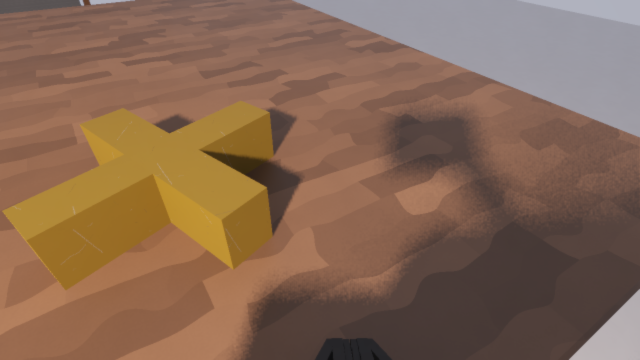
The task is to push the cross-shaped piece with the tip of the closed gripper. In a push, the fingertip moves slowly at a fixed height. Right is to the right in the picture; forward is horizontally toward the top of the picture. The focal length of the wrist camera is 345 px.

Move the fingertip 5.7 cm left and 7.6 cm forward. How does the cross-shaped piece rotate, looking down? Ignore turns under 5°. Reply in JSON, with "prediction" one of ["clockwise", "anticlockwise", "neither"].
{"prediction": "anticlockwise"}

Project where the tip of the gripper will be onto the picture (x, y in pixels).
[222, 193]

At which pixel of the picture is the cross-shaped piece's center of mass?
[170, 177]
